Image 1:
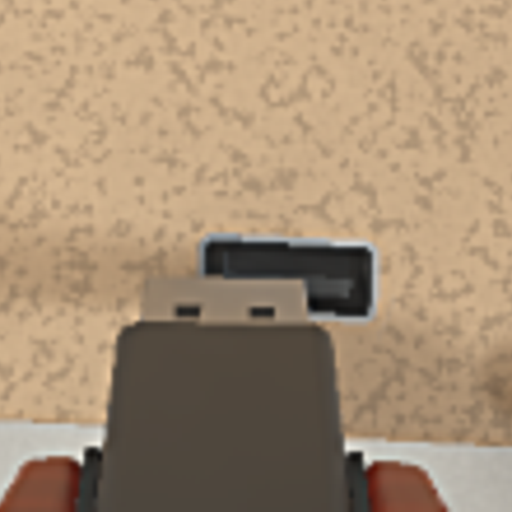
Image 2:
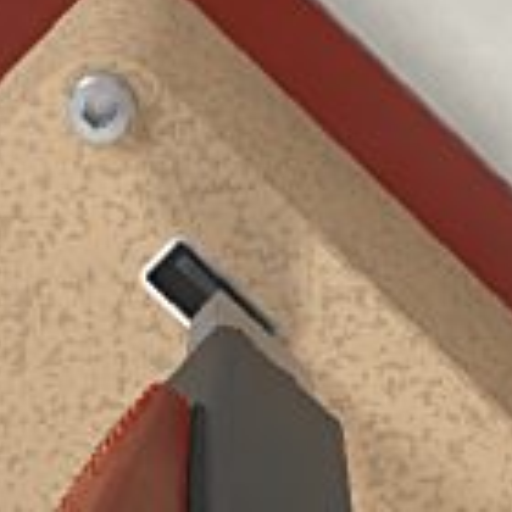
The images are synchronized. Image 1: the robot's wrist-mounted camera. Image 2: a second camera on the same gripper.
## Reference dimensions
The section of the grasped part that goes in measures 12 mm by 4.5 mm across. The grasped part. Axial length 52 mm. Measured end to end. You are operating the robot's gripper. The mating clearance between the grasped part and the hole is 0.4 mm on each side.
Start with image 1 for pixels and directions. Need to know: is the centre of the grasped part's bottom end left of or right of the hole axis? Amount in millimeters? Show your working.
Tip at [224, 306], hole at [288, 277]
Gap along the axis ≈ 3.4 mm
Pushed straight in, it lands at [225, 286]
Its miss has a component of 63.2 px left
Scale that way ≈ 13.19 px/mm
Offset = 63.2 / 13.19 = 4.8 mm
So: 4.8 mm left
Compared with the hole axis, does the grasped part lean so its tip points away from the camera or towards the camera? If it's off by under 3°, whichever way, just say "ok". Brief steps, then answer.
If it were straight, the grasped part would be seen about 24° from end-on
It's seen about 25° from end-on
Its back end leans 25 - 24 = 1° away from the camera, so its tip points towards the camera
So: ok
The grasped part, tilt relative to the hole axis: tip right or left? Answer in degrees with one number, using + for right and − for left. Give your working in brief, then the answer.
Tip at [224, 306]
20 mm back along its center line: [223, 451]
If it were straight, that would be at [223, 448]
The difference has a component of 0.8 px right
At about 15.63 px/mm, that's 0.8 / 15.63 = 0.1 mm
Its back end leans asin(0.1 / 20) = 0° that way
So: 0
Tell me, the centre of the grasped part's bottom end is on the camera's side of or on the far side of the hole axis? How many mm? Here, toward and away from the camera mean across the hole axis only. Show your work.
Image 1: tip at [224, 306], hole at [288, 277]
Image 2: tip at [250, 347], hole at [209, 303]
Let g be the gap along the axis, d the offset away from image 1's camera, and s the offset to the right in image 1
s ≈ -4.8 mm
In image 1 it looks 1.7 mm out along the axis: 0.4 g + 0.92 d + 0.03 s = 1.7
In image 2 it looks 3.5 mm out along the axis: 0.41 g - 0.74 d - 0.53 s = 3.5
Solving: g = 3.3 mm, d = 0.6 mm
So: 0.6 mm to the far side
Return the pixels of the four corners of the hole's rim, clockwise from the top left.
[205, 238], [373, 247], [370, 316], [202, 308]
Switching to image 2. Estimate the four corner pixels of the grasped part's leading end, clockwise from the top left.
[219, 287], [314, 372], [282, 408], [187, 322]
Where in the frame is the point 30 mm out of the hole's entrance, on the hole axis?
[195, 476]
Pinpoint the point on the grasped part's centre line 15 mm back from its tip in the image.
[250, 429]
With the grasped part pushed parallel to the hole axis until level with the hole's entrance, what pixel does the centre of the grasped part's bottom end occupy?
[251, 331]
